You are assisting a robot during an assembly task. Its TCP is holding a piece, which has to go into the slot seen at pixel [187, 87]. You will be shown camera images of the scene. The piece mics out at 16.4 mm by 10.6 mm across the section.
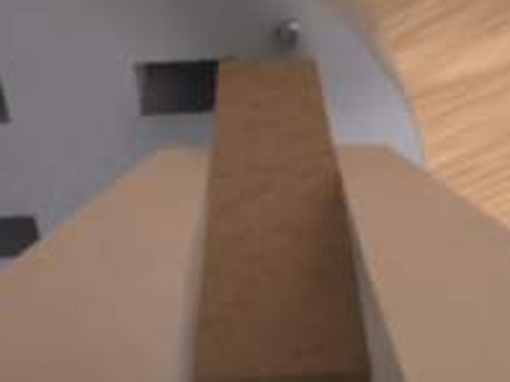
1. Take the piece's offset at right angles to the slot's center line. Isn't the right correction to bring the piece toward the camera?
No

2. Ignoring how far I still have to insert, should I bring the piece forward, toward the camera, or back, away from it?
I should bring it back.

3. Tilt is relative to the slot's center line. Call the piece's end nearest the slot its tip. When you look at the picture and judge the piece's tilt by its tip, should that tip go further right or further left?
The tip should go further left.

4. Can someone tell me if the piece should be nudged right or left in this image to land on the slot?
It should be nudged left.

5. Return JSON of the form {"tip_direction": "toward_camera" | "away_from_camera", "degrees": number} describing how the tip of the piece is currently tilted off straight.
{"tip_direction": "away_from_camera", "degrees": 11}

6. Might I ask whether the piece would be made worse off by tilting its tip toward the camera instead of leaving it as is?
No

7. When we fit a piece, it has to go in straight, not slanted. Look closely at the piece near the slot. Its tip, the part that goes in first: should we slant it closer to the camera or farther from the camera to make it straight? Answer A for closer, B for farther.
A
